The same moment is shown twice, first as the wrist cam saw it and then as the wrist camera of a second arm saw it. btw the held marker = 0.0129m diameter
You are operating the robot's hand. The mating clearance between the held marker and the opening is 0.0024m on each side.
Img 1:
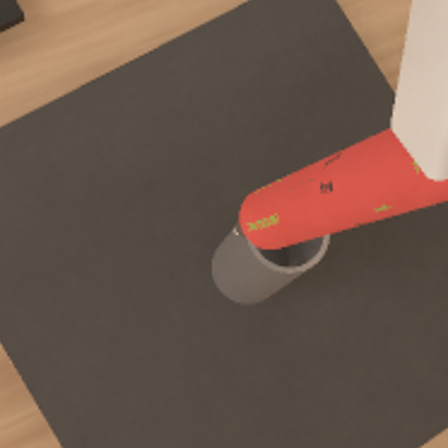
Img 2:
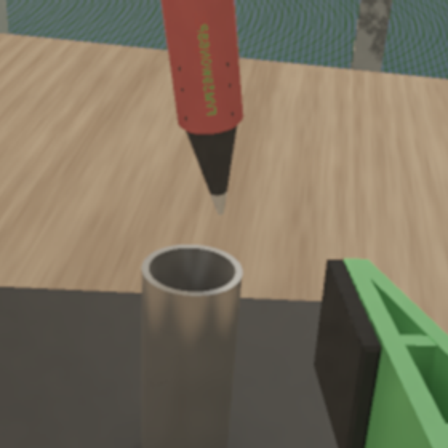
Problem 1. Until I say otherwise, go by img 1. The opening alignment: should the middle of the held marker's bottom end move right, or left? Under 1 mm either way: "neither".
right
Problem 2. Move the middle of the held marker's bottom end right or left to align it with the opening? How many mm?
13.7 mm right
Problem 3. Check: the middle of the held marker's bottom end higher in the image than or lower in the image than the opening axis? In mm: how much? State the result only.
2.1 mm lower
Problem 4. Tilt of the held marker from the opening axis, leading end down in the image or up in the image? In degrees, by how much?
5° up
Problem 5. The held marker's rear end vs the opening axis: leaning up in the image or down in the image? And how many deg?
5° down
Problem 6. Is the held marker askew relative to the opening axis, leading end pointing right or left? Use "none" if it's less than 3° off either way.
left
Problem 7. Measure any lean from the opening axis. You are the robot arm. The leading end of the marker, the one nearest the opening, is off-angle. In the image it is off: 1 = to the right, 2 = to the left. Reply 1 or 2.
2
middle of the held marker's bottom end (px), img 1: (236, 231)
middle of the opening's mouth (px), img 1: (288, 230)
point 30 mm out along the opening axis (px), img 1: (322, 198)
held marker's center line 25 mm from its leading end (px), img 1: (276, 216)
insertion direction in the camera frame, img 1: [-0.20, 0.19, 0.96]
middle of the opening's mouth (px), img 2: (192, 269)
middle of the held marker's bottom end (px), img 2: (220, 213)
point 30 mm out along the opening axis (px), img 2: (198, 124)
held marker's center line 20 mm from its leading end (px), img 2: (211, 123)
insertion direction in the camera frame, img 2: [-0.07, 0.79, 0.61]
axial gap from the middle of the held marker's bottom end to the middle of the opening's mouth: 6.3 mm
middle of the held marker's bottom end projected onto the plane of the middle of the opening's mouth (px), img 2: (219, 240)
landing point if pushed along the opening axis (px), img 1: (230, 236)
